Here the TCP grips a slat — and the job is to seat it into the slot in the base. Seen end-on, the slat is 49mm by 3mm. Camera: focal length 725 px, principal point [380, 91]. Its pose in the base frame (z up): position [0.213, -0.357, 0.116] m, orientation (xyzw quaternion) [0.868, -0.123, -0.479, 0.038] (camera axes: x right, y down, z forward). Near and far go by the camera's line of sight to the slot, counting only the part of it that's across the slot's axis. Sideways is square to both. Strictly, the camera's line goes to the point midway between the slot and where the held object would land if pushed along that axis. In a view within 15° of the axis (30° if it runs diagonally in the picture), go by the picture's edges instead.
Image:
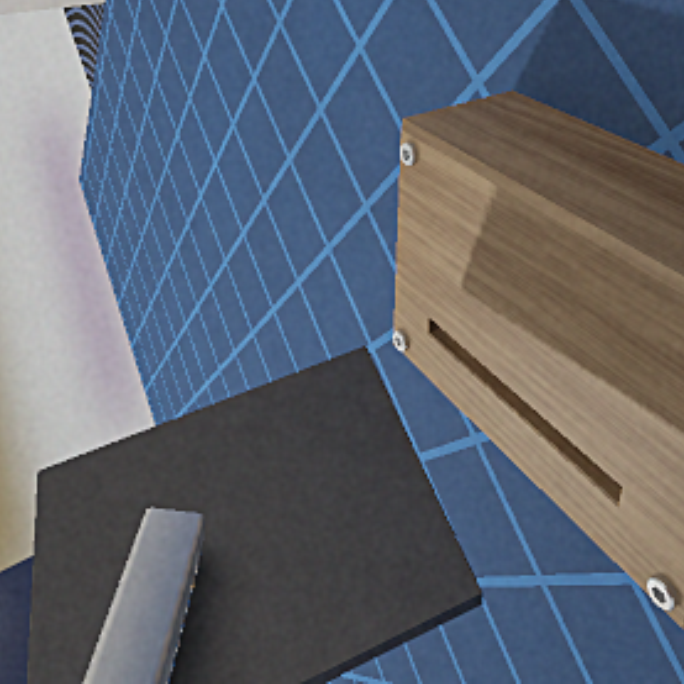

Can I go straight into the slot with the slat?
No. Tilt the slat's rear end 6° toward the bottom of the picture and 17° toward the viewer, pivoting on its leading end. Twist it 3° anticlockwise, as seen from its rear end. Move the slat 1 mm away from the viewer. Then push it straight in.

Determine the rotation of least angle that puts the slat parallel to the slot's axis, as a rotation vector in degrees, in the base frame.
[-2, 18, 0]

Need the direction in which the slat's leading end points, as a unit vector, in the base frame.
[0.30, 0.04, -0.95]

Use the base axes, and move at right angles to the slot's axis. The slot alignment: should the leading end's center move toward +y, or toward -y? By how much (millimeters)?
0 mm

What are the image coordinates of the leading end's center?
[415, 453]

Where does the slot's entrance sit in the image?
[510, 399]

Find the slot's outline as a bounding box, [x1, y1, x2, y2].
[428, 318, 620, 504]

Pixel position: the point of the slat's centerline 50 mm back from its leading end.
[114, 583]

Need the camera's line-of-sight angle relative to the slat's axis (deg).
81°

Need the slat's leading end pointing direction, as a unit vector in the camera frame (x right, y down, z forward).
[0.93, -0.27, 0.26]

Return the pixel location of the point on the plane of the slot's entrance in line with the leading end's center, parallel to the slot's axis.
[513, 398]

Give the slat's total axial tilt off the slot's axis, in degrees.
18°
